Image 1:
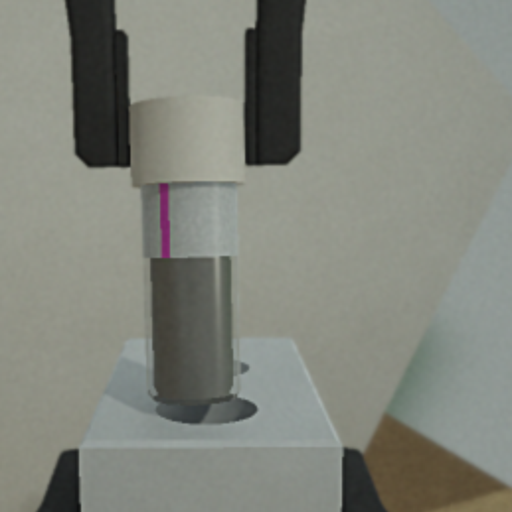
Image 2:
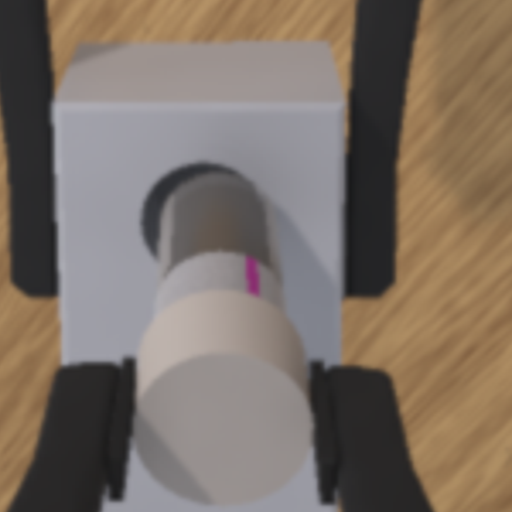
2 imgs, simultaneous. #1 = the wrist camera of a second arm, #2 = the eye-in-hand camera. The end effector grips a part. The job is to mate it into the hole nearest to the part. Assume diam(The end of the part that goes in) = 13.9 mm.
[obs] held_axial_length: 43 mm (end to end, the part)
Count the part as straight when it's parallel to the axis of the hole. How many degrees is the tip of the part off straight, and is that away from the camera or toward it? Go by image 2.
6°, toward the camera

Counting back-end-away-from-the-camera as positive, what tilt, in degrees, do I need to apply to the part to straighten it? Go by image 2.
-6 degrees

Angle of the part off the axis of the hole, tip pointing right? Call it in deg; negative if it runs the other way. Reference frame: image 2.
-1

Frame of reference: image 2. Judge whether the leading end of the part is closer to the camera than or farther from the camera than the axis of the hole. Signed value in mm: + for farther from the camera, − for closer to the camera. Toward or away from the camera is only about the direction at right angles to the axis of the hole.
-0.9

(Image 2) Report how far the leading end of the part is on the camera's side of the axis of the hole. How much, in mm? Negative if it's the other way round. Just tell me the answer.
+0.9

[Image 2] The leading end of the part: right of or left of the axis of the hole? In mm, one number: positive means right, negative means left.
+1.8

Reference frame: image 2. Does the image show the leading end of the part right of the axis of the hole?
yes
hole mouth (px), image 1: [206, 408]
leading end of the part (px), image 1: [193, 397]
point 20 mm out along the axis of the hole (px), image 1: [205, 276]
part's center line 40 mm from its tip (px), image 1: [186, 124]
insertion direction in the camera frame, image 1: [0.01, 0.99, 0.17]
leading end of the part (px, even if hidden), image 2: [218, 221]
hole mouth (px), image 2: [203, 222]
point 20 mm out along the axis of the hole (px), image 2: [200, 288]
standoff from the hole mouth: 2.0 mm
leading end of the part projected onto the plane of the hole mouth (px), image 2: [218, 215]
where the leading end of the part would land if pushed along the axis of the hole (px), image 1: [194, 410]

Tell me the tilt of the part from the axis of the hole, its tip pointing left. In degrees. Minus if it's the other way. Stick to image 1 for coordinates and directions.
-1
